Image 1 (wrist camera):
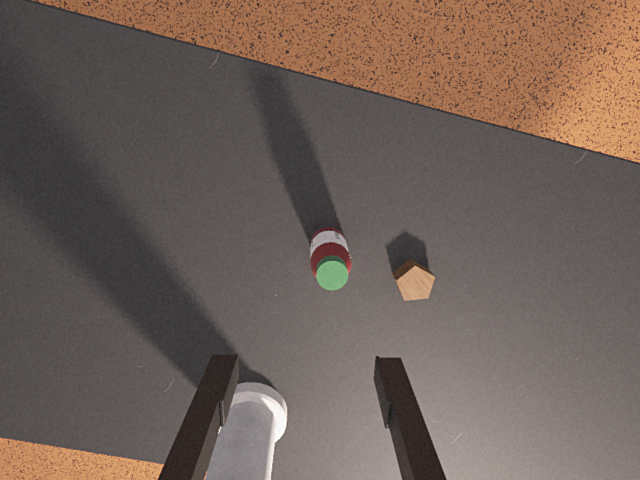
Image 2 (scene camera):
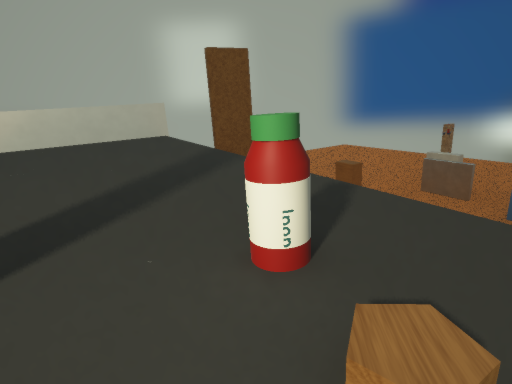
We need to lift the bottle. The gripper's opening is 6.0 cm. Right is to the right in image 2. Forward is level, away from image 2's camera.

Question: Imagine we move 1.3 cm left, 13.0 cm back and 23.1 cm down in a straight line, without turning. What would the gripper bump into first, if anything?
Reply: Nothing
